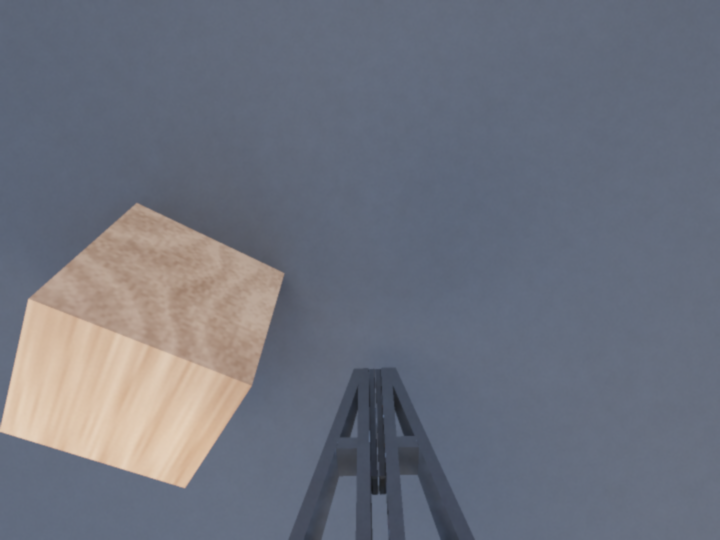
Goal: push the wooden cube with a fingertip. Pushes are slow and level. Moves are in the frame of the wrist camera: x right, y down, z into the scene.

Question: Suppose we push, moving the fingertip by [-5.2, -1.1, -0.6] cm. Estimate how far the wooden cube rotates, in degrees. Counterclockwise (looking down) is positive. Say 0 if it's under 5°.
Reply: 0
